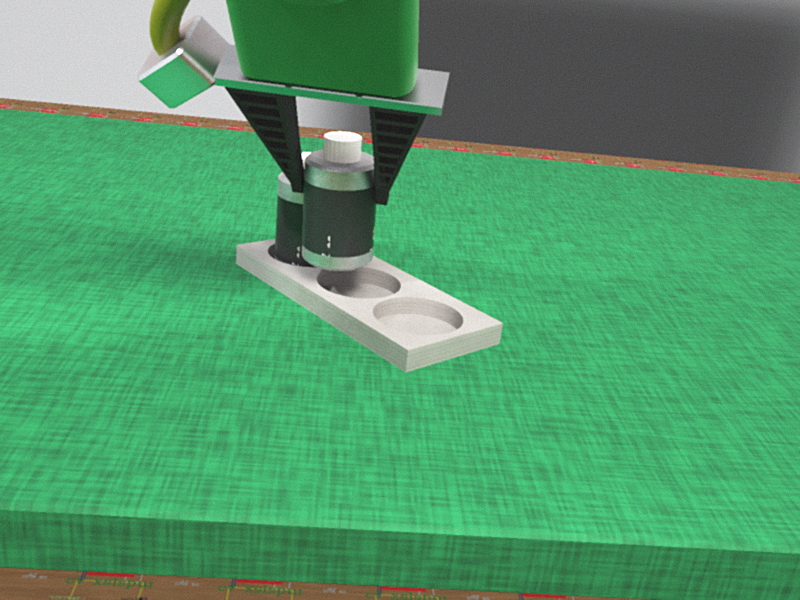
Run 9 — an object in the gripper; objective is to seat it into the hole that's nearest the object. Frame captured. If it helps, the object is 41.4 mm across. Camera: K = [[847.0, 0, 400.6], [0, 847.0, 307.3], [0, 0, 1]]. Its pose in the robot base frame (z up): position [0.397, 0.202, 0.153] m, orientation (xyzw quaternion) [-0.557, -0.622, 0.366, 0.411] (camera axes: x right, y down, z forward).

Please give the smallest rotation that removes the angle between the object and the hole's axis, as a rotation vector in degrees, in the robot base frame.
[-2, -3, 0]
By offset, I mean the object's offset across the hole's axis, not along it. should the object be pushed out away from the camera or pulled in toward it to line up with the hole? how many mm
pulled in toward the camera, 3 mm
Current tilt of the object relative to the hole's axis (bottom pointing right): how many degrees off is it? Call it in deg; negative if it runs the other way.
2
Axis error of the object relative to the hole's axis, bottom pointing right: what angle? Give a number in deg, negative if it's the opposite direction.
2
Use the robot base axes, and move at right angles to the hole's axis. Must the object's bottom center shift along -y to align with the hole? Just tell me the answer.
No
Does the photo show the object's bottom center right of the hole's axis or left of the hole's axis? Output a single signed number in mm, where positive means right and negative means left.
-14
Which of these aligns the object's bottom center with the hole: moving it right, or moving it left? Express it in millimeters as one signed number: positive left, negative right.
-14
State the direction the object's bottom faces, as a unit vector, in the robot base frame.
[-0.05, 0.03, -1.00]
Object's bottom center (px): (337,258)
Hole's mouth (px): (358,281)
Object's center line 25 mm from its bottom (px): (339,217)
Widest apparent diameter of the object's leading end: 64 px
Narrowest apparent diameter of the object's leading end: 25 px
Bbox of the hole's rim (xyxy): [316, 266, 401, 298]
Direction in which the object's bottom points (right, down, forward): [-0.07, 0.90, 0.44]
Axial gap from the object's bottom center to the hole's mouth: 13 mm
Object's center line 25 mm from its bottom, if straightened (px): (340,217)
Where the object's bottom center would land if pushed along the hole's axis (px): (335,278)
